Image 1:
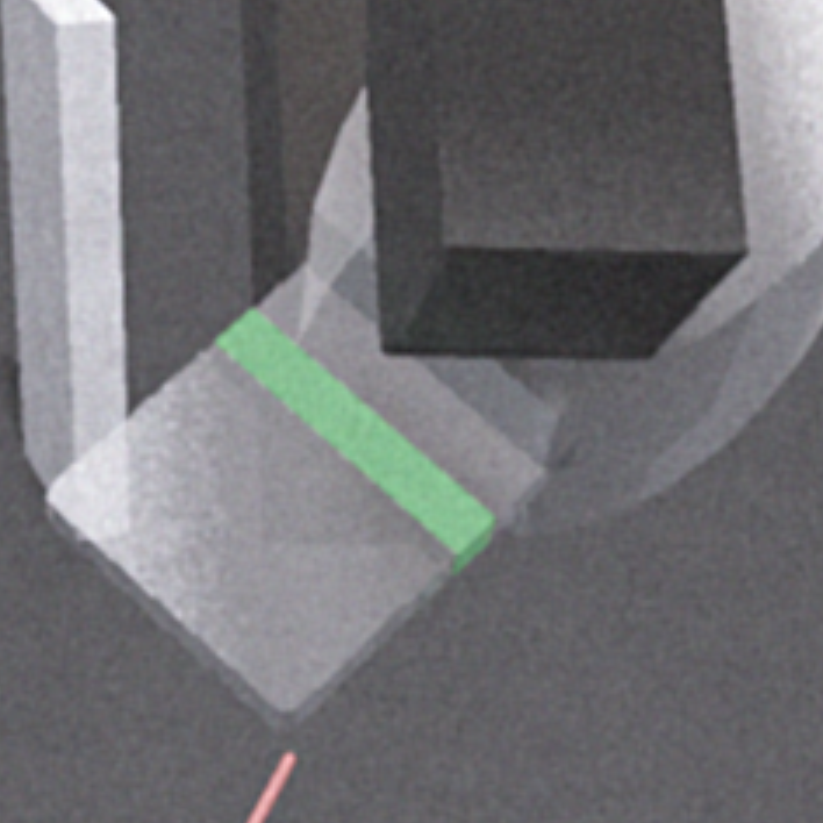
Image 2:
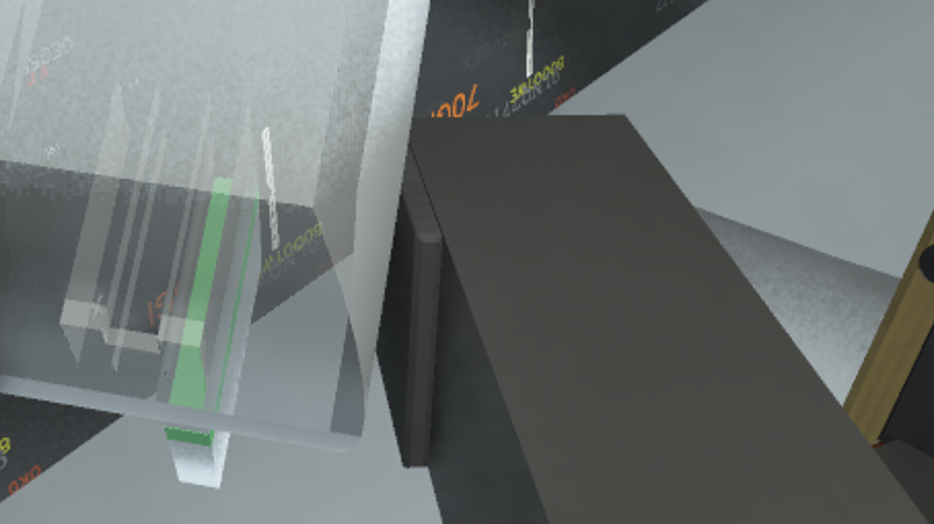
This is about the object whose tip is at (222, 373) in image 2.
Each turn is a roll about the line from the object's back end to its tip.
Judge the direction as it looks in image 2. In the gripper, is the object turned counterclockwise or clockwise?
clockwise
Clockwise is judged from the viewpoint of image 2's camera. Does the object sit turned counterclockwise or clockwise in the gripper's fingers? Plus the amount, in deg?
12° clockwise
